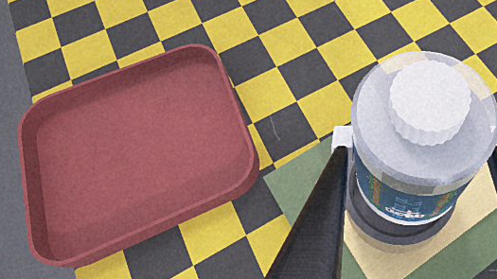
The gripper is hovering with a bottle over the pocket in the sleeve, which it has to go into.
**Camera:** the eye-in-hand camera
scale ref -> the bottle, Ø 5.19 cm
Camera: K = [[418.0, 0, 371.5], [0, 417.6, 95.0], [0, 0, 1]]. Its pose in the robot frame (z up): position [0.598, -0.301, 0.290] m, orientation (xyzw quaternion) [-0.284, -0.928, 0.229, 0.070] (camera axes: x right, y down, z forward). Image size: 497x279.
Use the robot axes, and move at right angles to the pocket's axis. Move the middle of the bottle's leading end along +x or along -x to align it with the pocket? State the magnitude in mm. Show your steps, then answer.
Move right ≈ -3.2 mm, along [-0.66, 0.75, 0.00]
Move farther from the camera ≈ 1.7 mm, along [-0.75, -0.66, 0.00]
x: -3.2 × -0.66 + 1.7 × -0.75 = 0.8 mm
Final answer: 0.8 mm +x
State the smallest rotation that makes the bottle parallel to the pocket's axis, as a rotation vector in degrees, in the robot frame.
[0, 0, 0]
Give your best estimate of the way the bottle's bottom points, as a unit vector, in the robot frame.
[0.01, 0.00, -1.00]
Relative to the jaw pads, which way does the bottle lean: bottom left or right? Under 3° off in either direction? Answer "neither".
neither
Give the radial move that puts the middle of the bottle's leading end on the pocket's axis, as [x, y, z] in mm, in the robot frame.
[0.8, -3.5, 0.0]
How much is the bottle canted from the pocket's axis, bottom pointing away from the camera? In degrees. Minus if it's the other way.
0
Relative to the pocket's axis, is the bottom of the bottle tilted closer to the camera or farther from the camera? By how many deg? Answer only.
0°
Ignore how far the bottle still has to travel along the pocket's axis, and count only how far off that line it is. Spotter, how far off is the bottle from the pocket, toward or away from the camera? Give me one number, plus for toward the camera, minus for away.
+1.7 mm
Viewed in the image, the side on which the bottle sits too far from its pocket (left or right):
Right
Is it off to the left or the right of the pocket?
right
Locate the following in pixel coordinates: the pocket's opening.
[399, 184]
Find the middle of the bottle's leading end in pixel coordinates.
[408, 171]
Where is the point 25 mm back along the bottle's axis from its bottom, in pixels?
[413, 154]
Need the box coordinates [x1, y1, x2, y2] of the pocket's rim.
[352, 140, 447, 233]
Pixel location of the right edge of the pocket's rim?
[446, 196]
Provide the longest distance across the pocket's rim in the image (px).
96
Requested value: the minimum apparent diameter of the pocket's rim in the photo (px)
92
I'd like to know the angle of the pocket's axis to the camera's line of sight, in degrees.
16
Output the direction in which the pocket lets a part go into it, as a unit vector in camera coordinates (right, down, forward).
[0.00, 0.47, 0.89]
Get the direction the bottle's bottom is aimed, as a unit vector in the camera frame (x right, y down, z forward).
[-0.01, 0.47, 0.88]
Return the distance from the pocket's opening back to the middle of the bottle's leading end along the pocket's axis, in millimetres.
30.7
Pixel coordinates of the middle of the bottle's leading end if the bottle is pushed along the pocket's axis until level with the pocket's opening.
[404, 188]
